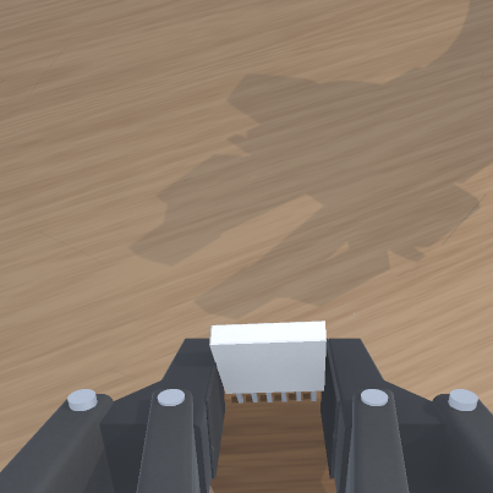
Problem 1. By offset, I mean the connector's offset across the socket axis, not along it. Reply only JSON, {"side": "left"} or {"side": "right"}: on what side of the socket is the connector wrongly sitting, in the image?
{"side": "right"}
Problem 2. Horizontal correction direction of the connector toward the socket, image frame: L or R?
L
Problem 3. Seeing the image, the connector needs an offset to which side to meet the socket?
The left
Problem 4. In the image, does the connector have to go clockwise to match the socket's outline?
No.
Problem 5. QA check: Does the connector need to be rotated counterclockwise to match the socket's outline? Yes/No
Yes
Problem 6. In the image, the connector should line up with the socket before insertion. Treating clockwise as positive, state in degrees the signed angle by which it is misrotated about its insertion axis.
+3°
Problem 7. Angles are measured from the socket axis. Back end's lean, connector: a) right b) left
b
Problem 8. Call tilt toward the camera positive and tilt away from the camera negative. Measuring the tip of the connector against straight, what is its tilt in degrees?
+4°
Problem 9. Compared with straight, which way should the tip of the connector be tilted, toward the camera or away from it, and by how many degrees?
Away from the camera, 4°
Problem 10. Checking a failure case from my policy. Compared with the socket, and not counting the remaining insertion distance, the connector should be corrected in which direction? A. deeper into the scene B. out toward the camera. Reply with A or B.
A
